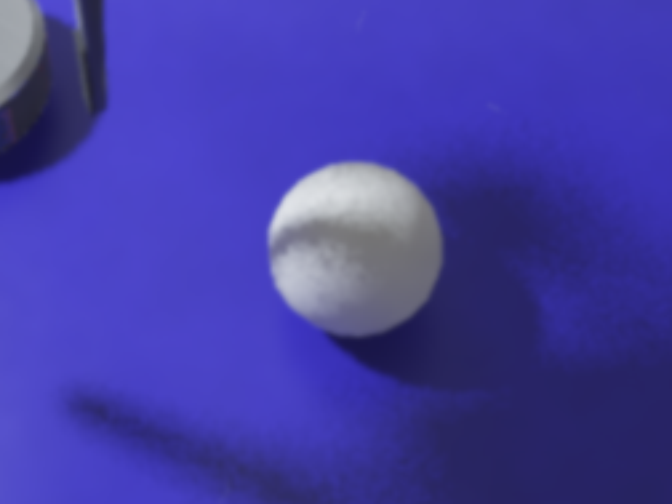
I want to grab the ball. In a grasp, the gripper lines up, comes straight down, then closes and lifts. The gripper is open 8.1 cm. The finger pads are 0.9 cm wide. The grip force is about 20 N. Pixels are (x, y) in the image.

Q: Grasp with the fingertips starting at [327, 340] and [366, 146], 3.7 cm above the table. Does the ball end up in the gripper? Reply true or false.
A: true
